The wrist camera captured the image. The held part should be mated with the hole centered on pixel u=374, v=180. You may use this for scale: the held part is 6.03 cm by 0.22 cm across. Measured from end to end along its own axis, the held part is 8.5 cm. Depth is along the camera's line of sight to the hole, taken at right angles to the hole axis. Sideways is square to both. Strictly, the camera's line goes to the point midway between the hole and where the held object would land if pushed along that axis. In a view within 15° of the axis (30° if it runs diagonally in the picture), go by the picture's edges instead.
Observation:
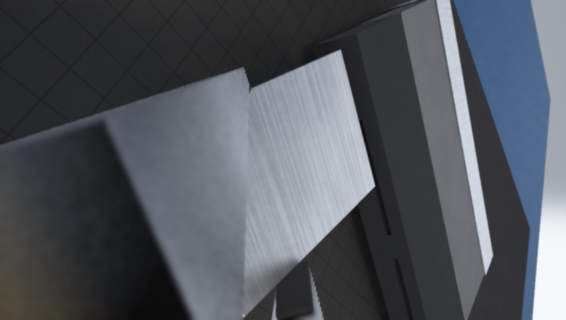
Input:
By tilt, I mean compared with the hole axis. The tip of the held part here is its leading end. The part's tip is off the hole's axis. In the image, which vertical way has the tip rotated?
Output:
Down
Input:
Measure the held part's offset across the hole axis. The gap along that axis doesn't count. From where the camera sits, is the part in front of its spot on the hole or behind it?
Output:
in front
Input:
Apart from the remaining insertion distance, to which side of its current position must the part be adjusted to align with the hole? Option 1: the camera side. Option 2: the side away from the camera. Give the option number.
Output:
2
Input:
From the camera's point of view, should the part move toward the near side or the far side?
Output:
Toward the far side.
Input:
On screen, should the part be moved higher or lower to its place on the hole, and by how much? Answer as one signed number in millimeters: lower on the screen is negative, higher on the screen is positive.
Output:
-24.1 mm
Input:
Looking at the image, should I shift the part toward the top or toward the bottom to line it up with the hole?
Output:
Shift it toward the bottom of the image.
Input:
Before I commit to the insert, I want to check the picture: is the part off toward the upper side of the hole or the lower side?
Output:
It's off toward the upper side in the picture.
